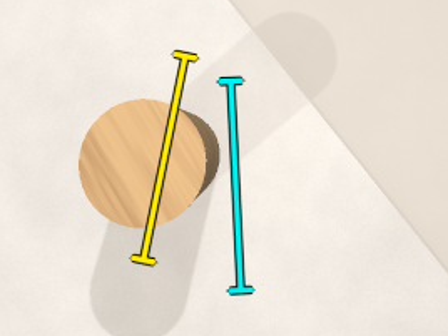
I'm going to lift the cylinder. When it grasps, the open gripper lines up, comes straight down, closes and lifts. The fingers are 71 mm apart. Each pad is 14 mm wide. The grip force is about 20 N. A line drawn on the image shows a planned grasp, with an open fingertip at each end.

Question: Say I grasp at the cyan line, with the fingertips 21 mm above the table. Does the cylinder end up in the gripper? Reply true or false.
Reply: false
